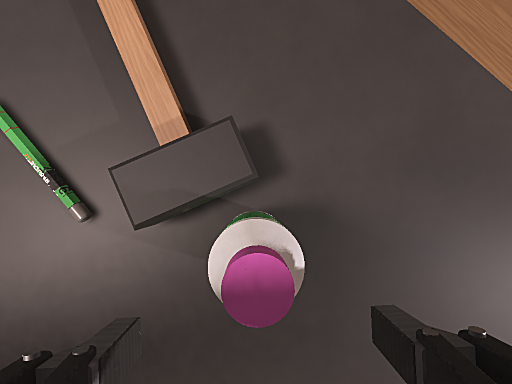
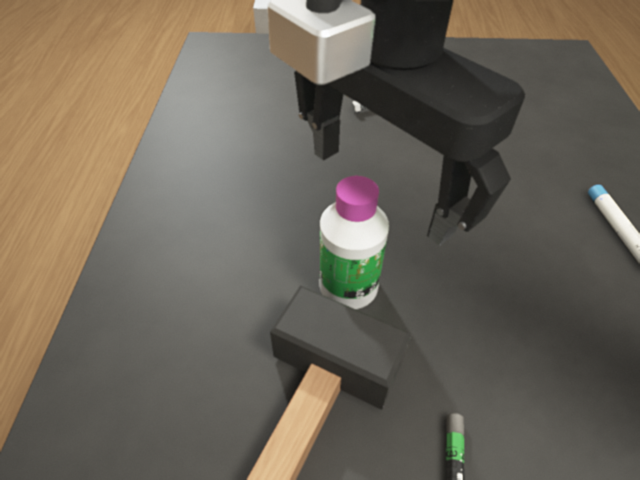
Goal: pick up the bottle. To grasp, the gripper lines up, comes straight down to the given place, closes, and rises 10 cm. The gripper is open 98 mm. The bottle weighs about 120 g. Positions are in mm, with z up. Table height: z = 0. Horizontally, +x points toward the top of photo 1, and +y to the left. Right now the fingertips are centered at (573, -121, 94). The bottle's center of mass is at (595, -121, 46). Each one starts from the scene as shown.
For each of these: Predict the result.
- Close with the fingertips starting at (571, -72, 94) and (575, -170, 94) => A finger catches its edge, and pushes it aside.
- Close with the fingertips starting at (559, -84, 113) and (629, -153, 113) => The fingers miss it, and close on air.
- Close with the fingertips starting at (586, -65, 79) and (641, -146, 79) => It slips out as the fingers close.
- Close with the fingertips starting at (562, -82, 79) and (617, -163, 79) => It's held firmly, and lifts cleanly.
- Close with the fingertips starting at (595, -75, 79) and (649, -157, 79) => A finger catches its edge, and pushes it aside.
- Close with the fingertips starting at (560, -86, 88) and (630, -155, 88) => It's held firmly, and lifts cleanly.
